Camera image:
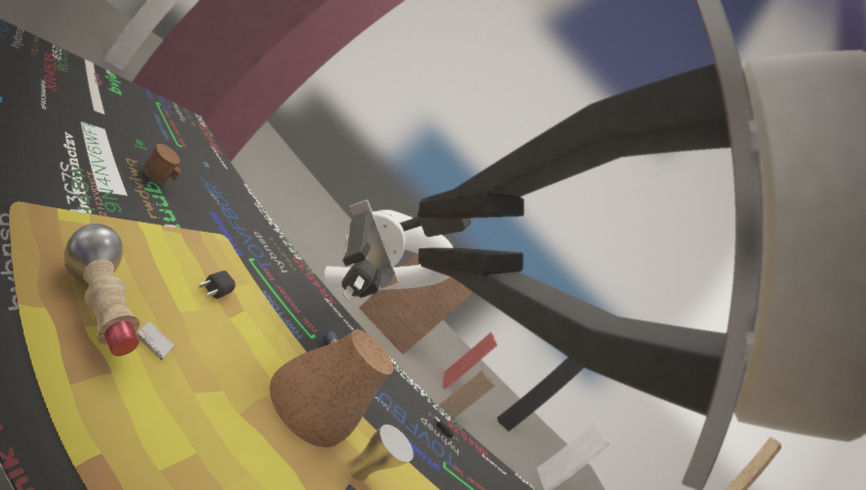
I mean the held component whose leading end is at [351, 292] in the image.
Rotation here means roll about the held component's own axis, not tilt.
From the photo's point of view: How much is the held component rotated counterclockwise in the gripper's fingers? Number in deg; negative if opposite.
24
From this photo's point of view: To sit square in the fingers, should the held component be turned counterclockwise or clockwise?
Clockwise
